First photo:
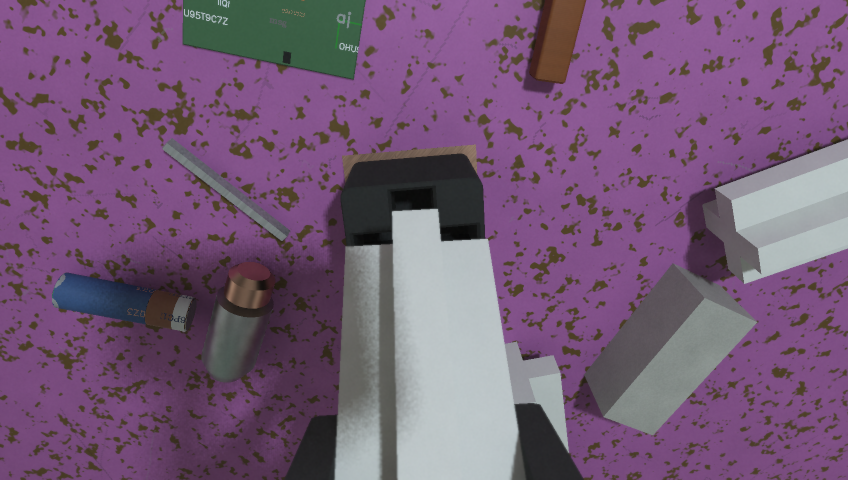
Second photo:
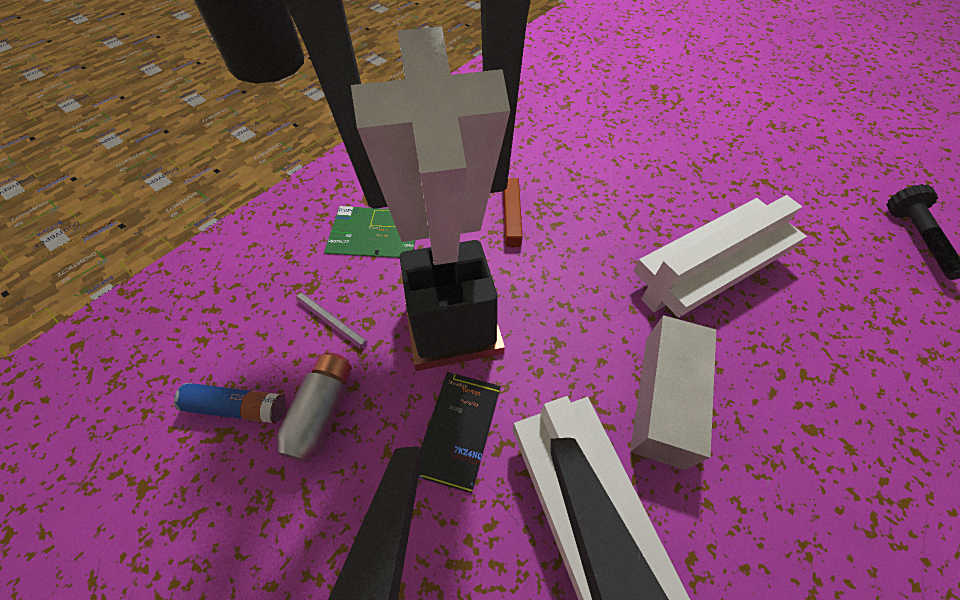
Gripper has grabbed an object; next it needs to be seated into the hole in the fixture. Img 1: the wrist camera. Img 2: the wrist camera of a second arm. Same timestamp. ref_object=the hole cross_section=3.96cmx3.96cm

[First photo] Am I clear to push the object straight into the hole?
No. Swing the object's tail end 32° closer to the camera, pivoting on its tip. Move the object 8.3 mm farther from the camera. Then slide it straight in.
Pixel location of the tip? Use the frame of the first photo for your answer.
(417, 255)
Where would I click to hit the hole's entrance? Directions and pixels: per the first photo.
(416, 250)
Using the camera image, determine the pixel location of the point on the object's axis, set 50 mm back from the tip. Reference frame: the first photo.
(427, 442)
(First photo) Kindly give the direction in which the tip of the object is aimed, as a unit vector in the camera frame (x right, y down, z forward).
[-0.05, -0.79, 0.61]
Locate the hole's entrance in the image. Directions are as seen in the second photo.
(446, 274)
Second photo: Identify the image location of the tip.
(439, 225)
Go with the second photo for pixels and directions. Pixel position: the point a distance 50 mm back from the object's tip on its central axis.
(436, 181)
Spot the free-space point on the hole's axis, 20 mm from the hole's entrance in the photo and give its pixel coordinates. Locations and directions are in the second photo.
(442, 245)
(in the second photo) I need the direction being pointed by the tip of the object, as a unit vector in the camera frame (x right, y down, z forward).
[-0.08, 0.12, 0.99]
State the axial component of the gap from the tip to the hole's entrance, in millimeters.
25.3 mm
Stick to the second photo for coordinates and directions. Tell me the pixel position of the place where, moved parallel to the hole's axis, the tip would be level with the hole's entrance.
(444, 262)
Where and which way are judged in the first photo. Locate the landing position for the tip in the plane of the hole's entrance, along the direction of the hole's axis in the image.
(415, 225)
